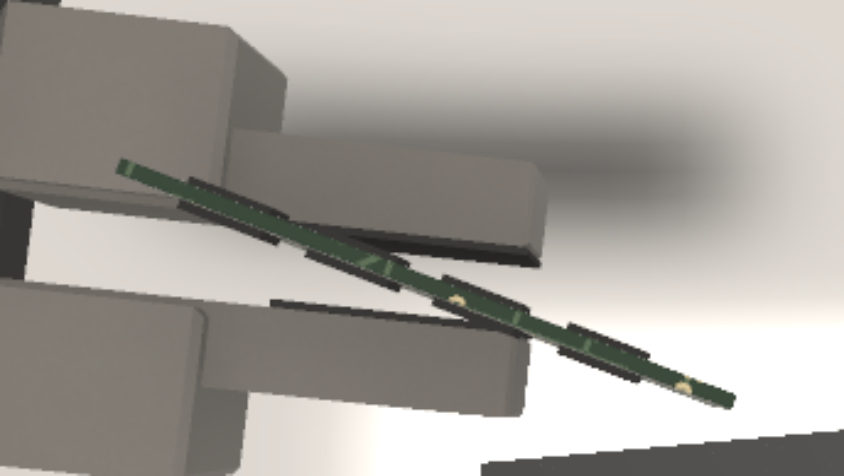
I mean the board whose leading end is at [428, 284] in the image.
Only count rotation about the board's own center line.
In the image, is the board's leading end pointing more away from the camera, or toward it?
Toward

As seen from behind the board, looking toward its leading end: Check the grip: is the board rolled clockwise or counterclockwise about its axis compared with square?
Counterclockwise

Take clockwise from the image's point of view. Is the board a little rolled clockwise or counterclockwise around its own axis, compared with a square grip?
Clockwise

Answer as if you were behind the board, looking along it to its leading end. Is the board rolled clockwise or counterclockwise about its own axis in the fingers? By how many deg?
15° counterclockwise
